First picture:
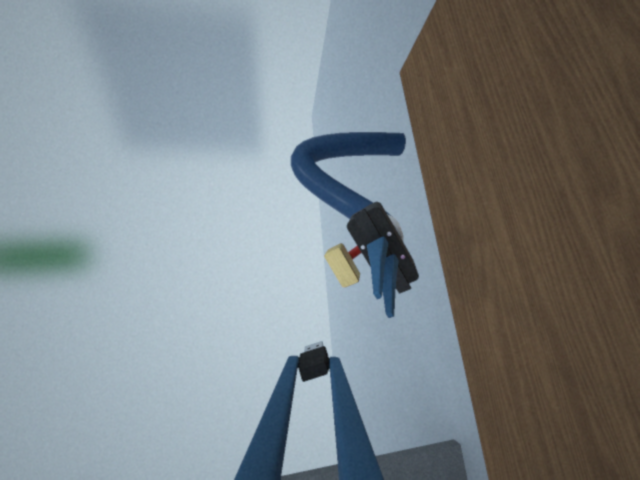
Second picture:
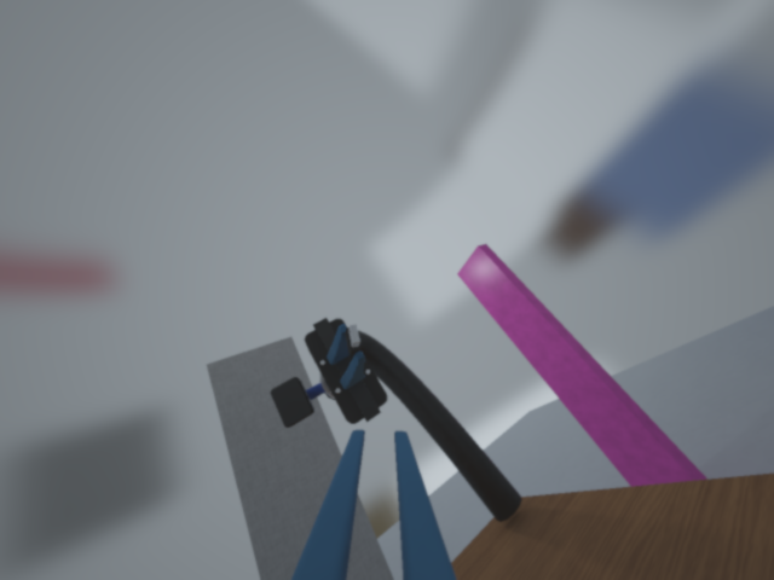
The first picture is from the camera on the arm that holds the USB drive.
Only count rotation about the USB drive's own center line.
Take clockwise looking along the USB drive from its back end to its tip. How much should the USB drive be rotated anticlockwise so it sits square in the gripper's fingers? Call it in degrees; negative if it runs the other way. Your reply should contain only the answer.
-19

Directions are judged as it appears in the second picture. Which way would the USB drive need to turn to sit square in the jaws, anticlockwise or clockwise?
anticlockwise

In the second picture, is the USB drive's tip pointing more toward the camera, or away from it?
toward
